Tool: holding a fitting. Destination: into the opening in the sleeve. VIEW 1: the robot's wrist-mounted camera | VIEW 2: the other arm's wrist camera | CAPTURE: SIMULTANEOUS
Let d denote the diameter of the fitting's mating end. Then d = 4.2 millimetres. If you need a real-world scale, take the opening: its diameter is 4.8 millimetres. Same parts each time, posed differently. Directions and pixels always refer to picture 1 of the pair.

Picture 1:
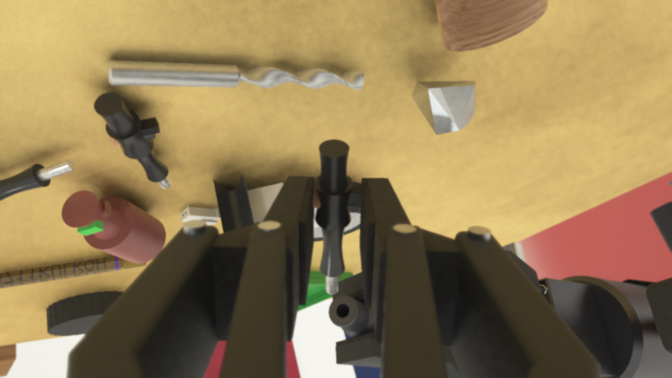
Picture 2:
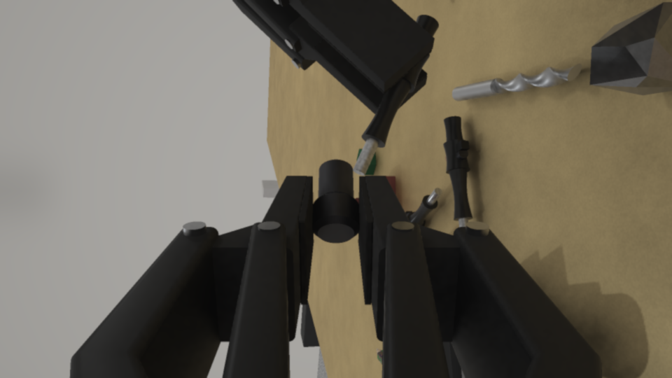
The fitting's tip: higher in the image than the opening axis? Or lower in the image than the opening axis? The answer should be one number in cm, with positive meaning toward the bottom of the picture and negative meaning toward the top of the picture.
-0.5
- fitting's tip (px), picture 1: (332, 289)
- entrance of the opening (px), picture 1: (342, 310)

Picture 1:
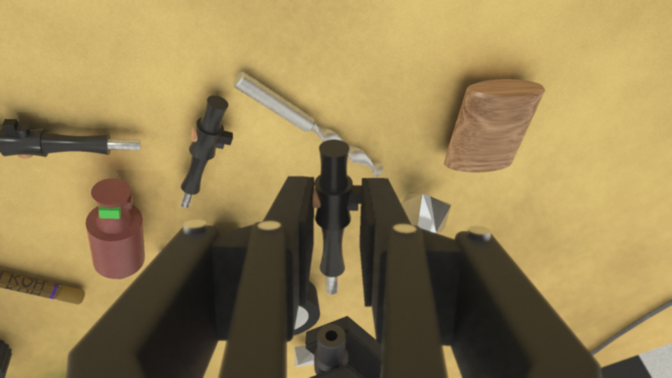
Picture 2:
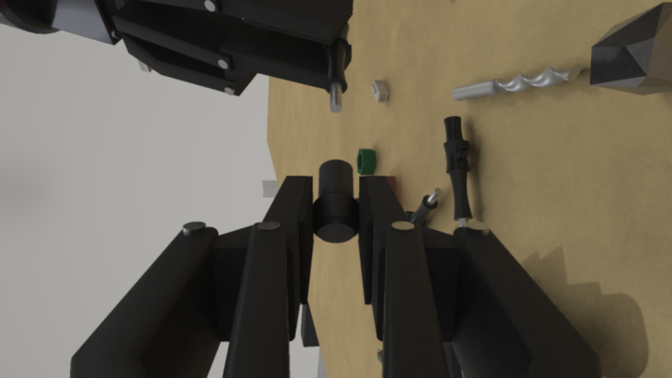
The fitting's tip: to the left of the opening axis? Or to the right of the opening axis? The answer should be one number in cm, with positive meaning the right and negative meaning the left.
0.0
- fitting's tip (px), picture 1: (332, 289)
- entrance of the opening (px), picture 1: (331, 335)

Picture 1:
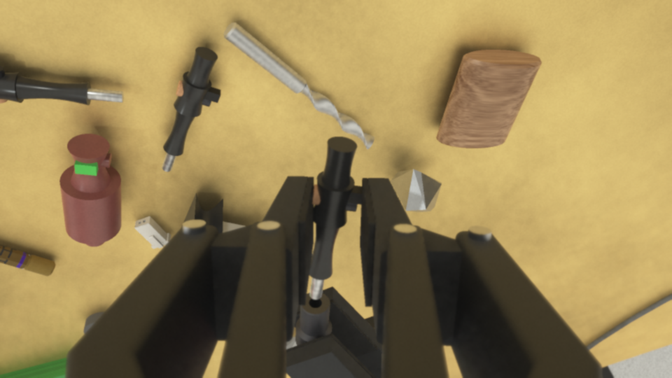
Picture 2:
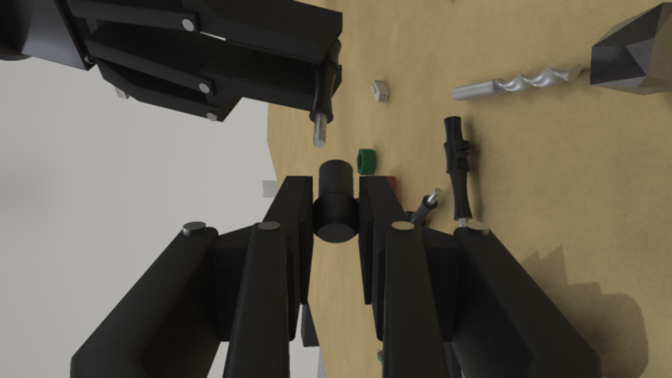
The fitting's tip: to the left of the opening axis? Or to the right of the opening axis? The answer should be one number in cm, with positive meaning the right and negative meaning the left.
0.0
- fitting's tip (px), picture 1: (315, 295)
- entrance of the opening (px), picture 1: (315, 302)

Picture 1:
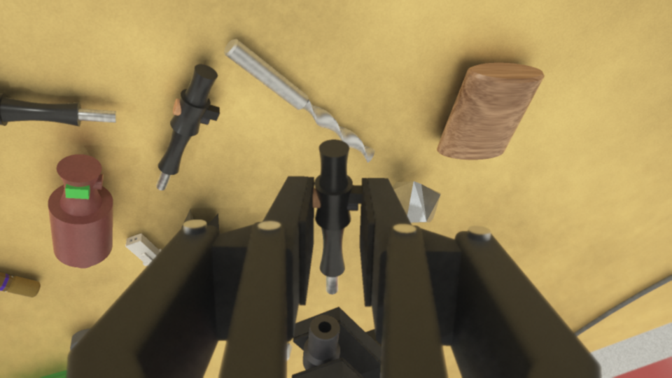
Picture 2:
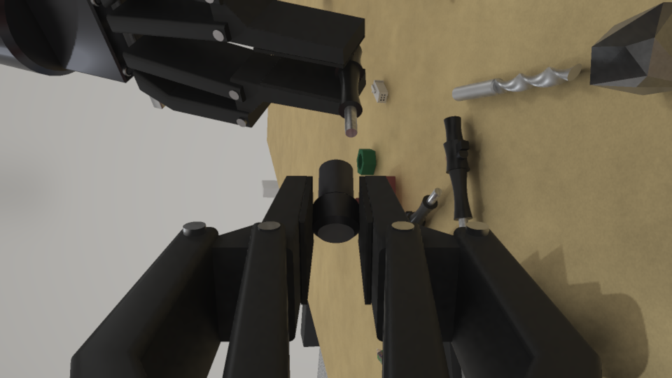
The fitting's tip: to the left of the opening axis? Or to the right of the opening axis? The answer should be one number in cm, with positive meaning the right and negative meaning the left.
0.1
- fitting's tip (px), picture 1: (332, 289)
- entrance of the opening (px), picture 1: (324, 327)

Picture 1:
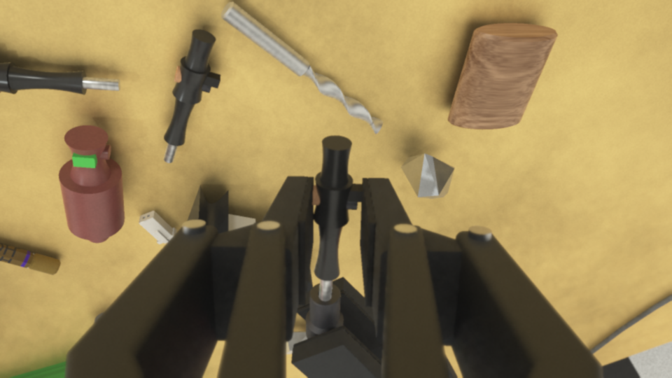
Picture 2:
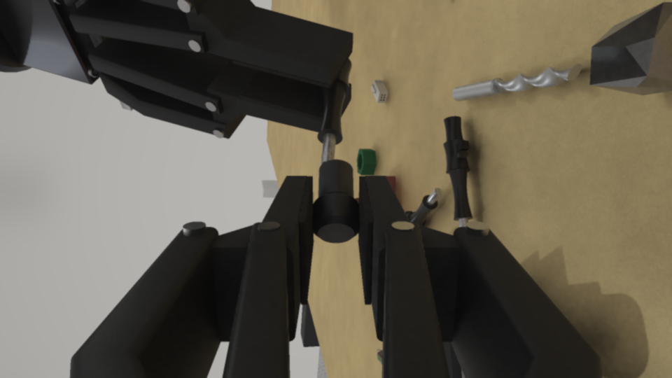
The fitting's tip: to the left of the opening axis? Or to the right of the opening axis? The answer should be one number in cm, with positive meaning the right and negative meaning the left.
0.0
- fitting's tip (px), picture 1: (325, 296)
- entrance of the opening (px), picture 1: (325, 293)
